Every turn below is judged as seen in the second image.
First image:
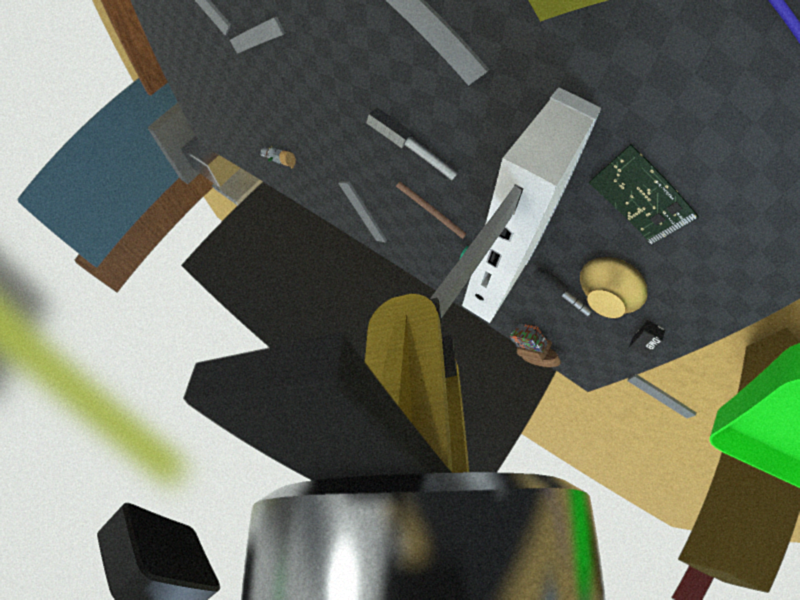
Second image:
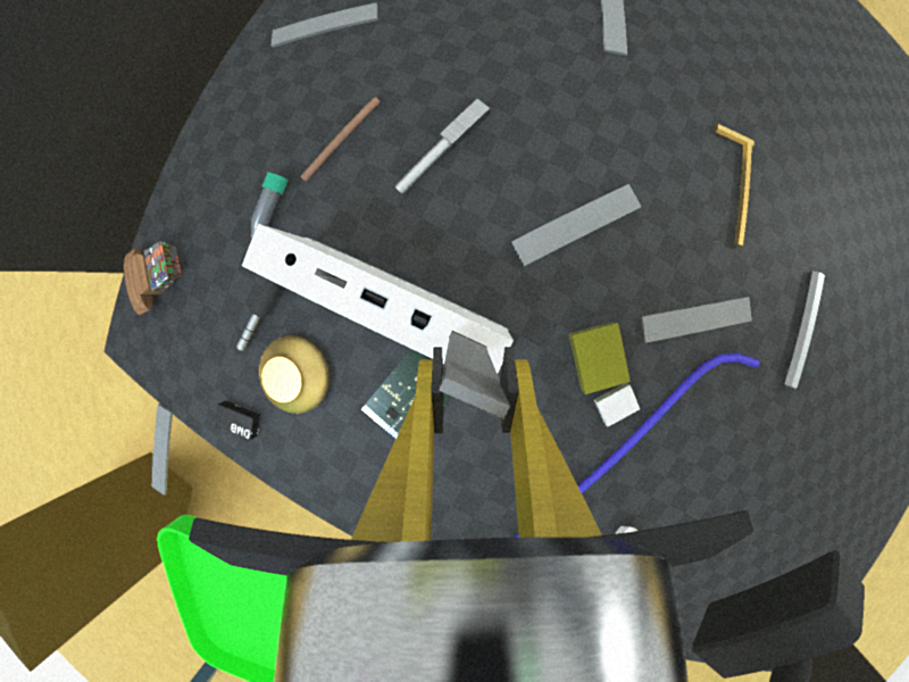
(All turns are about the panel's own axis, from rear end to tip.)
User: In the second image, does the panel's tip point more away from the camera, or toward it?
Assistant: Away
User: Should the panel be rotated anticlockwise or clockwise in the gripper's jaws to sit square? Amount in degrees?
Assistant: 24.7° anticlockwise
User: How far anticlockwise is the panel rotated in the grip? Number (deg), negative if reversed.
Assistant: -24.7
